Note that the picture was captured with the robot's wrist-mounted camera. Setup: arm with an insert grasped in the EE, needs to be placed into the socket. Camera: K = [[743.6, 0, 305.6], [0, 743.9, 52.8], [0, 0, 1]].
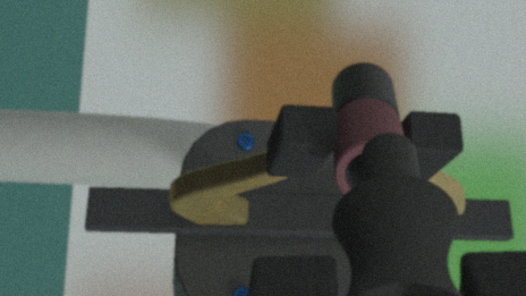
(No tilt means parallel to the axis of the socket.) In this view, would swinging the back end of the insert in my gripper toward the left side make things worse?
Yes
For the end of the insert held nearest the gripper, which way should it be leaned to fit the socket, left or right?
right
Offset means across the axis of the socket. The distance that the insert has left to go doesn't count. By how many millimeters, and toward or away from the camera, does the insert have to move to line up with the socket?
11.8 mm away from the camera.
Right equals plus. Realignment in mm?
-3.1 mm
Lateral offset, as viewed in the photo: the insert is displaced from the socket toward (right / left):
Right
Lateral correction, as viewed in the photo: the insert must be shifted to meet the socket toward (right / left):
Left
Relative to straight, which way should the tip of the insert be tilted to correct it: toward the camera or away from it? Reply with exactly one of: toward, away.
away
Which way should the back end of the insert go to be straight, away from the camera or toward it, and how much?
Toward the camera, 7 degrees.
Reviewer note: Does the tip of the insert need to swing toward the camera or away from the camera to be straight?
The tip needs to swing 7° away from the camera.
